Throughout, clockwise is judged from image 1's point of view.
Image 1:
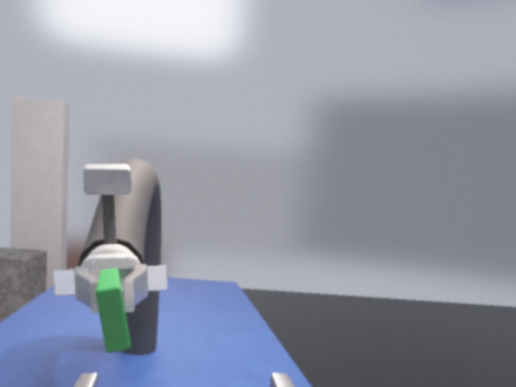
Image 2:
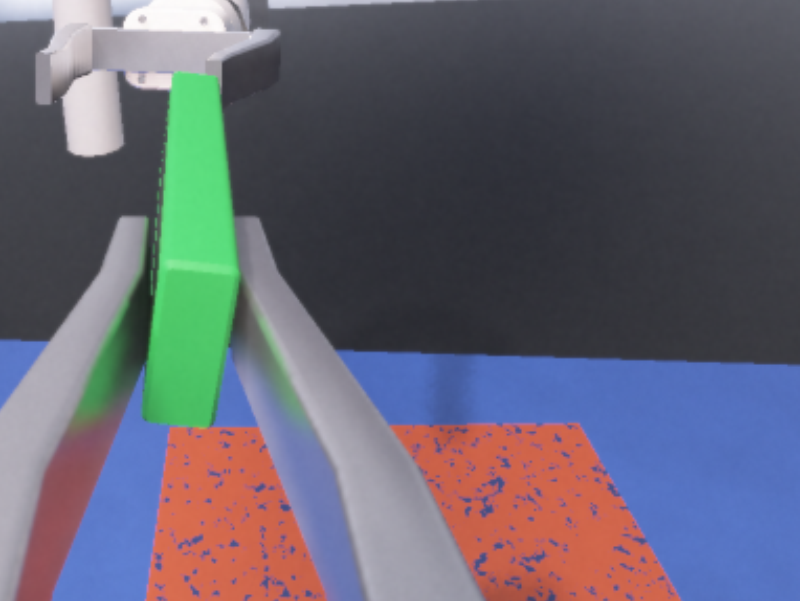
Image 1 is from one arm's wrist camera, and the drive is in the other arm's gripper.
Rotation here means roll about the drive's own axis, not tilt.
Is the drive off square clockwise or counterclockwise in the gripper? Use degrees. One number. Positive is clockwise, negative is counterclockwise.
-7
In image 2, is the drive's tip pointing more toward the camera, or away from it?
away
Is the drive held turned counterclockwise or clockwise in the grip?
counterclockwise
